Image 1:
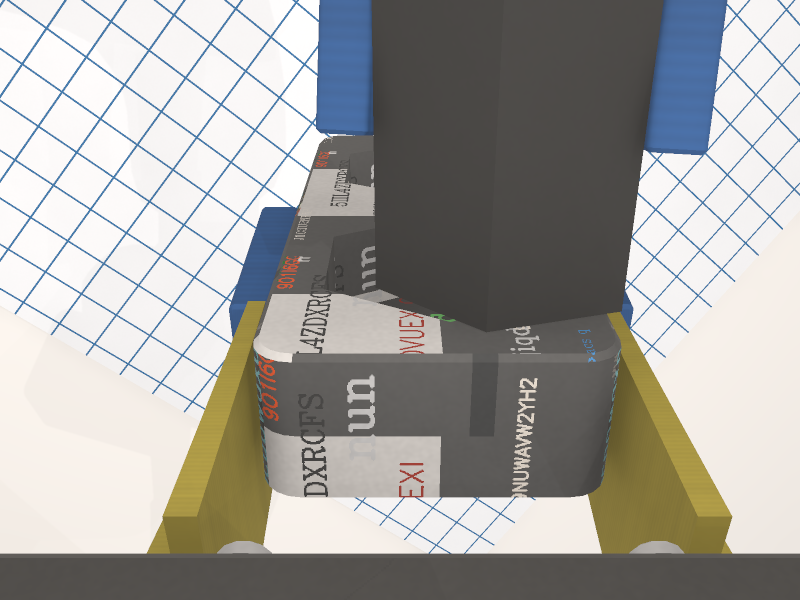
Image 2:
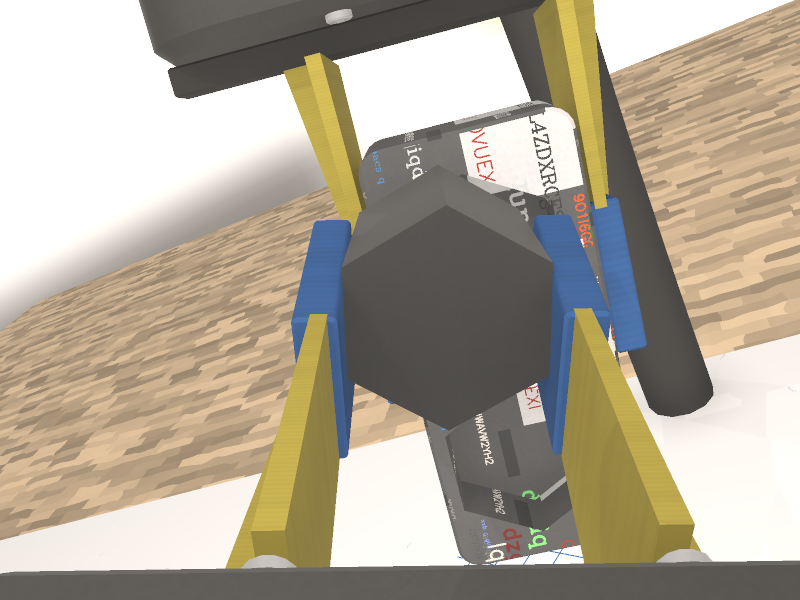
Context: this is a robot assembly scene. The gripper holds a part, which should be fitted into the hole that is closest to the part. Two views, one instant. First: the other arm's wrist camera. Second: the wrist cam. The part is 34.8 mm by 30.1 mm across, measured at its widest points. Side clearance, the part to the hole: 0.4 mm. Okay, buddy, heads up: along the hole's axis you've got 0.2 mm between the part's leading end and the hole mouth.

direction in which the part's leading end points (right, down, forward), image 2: [0.02, -0.30, 0.95]
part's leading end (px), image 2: (439, 254)
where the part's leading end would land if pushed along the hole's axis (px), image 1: (502, 272)
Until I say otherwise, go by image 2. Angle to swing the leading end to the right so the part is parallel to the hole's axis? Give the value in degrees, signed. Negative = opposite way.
0
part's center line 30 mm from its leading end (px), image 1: (517, 34)
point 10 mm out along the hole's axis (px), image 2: (486, 277)
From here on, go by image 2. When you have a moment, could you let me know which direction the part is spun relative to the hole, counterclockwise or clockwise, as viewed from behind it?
Clockwise
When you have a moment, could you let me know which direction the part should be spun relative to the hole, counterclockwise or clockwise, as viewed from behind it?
Counterclockwise
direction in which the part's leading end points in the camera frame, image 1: [0.00, 0.90, 0.44]
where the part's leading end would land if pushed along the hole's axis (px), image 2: (439, 254)
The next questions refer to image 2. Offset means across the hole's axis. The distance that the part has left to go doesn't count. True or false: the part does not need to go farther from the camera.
False
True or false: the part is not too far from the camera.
True
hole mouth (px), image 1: (443, 260)
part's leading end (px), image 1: (502, 271)
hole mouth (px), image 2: (482, 263)
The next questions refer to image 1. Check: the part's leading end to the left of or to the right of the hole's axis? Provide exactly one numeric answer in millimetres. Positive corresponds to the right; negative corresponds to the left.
8
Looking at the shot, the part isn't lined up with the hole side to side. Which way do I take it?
Left
